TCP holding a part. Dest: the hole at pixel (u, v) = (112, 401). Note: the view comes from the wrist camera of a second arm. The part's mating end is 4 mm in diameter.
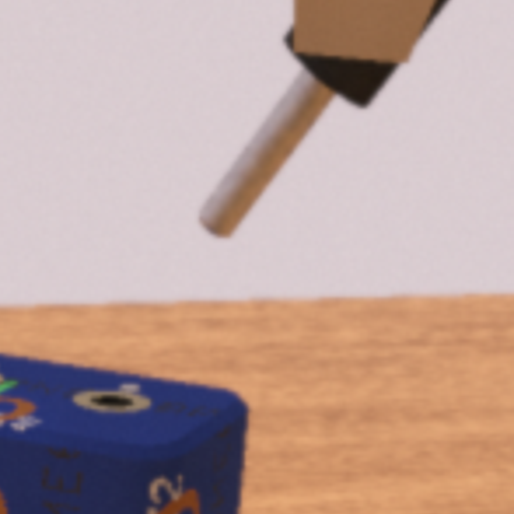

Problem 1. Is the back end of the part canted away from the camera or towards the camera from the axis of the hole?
Towards
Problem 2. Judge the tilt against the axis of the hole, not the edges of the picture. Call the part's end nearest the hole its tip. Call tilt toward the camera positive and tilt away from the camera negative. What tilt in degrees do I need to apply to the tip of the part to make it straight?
+11°
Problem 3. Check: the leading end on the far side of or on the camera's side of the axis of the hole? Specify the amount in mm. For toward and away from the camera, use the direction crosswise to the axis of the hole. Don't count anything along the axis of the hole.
Far side, 5.0 mm
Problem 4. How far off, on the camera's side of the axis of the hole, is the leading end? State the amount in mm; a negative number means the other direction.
-5.0
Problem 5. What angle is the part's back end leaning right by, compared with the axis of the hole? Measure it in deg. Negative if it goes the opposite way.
32
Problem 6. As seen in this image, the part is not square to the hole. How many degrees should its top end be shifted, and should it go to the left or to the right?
32 degrees, to the left
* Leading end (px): (211, 228)
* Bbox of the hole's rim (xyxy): [89, 395, 134, 407]
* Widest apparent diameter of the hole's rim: 45 px
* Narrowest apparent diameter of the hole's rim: 11 px
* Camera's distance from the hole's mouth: 17.8 cm
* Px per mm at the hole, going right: 9.9
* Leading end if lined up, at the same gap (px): (121, 231)
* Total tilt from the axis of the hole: 33°
